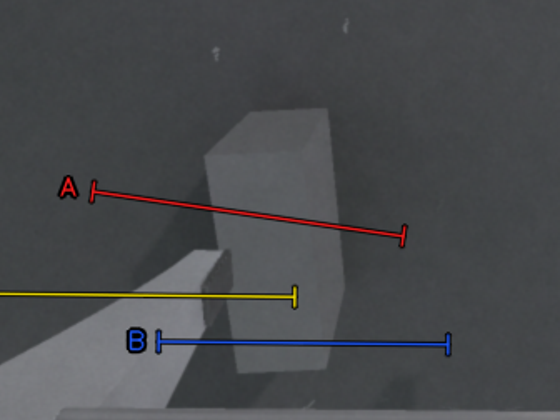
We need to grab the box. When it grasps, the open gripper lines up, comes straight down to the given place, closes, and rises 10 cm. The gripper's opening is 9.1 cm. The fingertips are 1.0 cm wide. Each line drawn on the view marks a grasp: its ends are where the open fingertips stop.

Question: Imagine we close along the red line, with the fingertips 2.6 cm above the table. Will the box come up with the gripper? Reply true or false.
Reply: true
